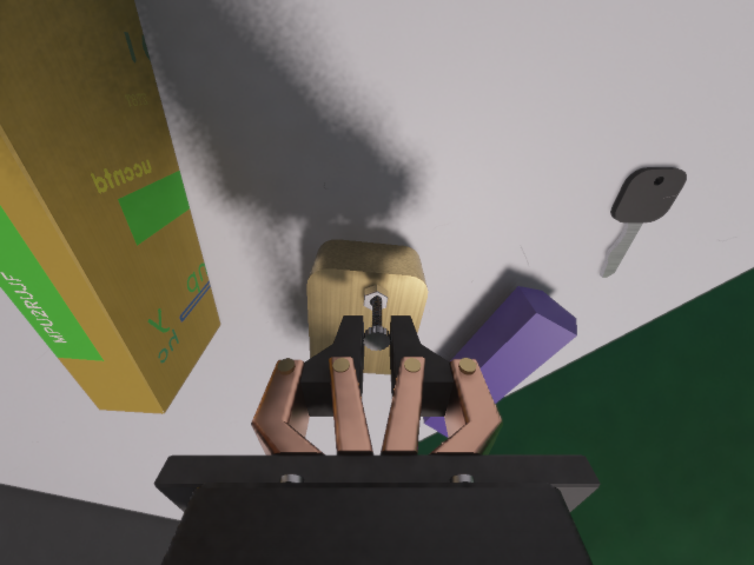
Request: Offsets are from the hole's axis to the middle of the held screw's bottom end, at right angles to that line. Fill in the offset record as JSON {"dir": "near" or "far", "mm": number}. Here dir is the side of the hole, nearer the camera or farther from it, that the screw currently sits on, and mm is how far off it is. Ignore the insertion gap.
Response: {"dir": "near", "mm": 6.2}
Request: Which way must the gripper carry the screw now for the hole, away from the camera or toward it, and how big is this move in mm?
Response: Away from the camera, 6.2 mm.
